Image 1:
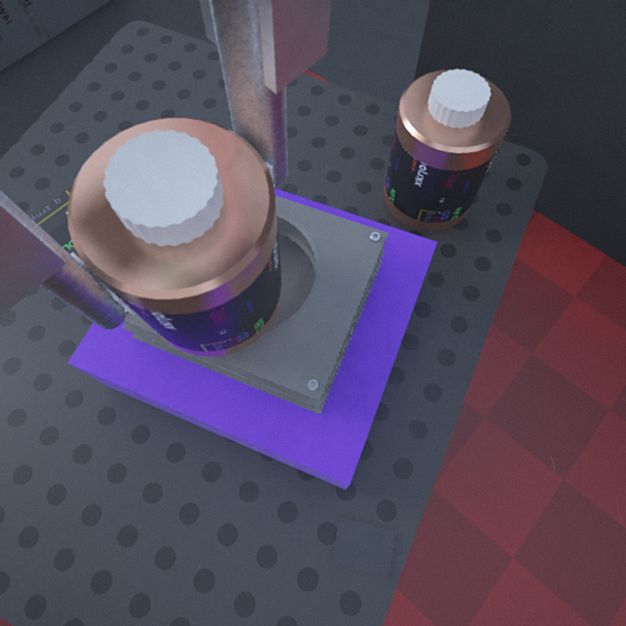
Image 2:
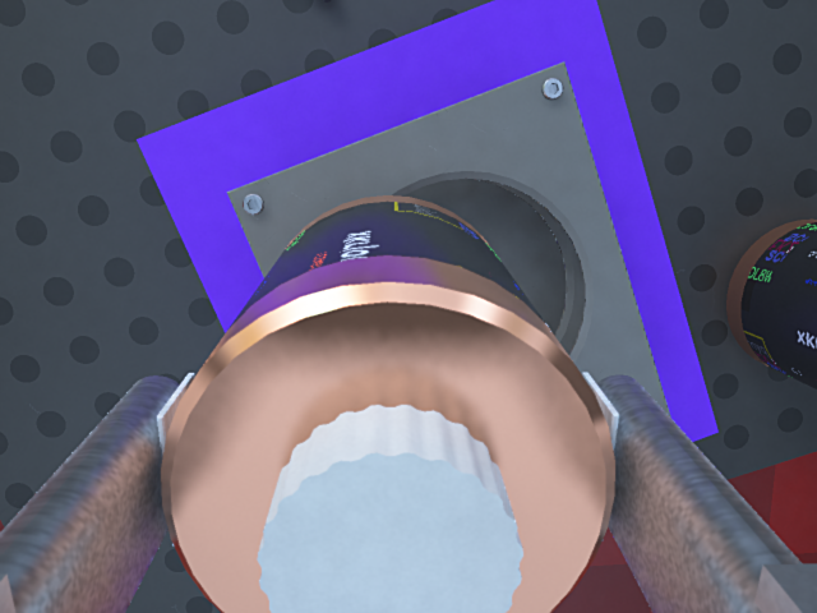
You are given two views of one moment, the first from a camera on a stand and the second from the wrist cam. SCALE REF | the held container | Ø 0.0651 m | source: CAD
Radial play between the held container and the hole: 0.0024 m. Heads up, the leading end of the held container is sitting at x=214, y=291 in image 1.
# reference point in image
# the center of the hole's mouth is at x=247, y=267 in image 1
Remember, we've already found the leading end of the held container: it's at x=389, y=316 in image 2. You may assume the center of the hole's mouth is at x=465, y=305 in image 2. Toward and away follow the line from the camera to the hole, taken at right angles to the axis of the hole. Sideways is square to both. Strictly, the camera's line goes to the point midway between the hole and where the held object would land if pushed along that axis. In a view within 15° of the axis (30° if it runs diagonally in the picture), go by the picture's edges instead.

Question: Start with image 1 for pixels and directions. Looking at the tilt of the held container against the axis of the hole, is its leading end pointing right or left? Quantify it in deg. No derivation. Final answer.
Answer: left, 1 deg

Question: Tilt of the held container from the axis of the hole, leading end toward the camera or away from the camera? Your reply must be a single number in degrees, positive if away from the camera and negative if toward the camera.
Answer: 6
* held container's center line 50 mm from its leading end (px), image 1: x=193, y=246
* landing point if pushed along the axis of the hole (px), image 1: x=217, y=297
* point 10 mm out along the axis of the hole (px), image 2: x=470, y=312
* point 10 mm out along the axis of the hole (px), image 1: x=244, y=258

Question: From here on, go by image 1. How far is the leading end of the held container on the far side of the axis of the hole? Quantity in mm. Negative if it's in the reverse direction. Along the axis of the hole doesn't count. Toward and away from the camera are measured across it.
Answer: -10
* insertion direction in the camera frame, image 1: [0.02, 0.39, 0.92]
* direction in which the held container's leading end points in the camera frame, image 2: [-0.03, -0.31, 0.95]
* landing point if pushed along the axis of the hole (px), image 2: x=388, y=310

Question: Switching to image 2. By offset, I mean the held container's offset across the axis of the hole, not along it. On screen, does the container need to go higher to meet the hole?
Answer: Yes

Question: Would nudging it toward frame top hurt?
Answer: No

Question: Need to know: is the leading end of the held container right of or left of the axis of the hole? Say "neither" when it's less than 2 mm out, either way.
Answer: left

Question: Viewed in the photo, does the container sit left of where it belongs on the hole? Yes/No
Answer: Yes

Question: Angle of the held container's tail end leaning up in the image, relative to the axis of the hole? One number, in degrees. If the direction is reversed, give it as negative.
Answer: -6

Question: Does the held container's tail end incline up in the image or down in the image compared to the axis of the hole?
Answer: down
